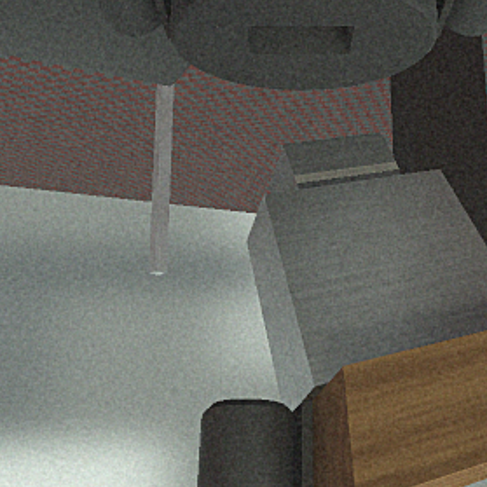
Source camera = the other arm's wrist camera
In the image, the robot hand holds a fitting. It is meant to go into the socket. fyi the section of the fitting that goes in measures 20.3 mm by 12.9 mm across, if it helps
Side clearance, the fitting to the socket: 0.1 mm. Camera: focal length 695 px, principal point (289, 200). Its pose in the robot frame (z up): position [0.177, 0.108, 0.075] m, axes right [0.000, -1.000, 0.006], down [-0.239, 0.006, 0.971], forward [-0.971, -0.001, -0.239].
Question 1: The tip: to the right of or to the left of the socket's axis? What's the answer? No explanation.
Right
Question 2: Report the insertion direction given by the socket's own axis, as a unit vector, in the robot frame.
[0.05, -0.01, -1.00]
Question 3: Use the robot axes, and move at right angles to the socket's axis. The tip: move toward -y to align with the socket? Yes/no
No
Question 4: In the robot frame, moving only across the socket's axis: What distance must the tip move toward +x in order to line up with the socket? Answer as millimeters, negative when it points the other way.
0.0
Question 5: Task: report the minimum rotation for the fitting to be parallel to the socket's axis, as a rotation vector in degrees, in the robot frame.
[-18, -17, -1]
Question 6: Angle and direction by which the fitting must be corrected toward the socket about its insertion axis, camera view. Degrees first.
17° counterclockwise
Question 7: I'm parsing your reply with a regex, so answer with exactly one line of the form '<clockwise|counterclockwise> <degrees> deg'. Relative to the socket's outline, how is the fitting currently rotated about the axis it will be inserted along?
clockwise 17 deg
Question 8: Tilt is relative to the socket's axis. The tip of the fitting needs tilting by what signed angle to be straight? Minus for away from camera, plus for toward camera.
+17°
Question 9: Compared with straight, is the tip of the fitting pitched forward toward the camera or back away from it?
The tip is pitched back away from the camera.
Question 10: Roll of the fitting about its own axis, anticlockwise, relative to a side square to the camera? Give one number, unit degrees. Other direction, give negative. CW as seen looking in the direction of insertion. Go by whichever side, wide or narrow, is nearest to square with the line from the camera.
-28
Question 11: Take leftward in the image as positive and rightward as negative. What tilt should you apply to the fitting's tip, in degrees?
-18°
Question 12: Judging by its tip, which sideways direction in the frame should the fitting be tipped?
Right
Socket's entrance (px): (299, 40)
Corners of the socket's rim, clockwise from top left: (246, 26), (354, 26), (348, 53), (250, 53)
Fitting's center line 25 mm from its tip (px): (369, 272)
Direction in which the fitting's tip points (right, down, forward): [-0.30, -0.84, 0.46]
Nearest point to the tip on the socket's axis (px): (300, 157)
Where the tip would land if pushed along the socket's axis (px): (322, 40)
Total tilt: 25°
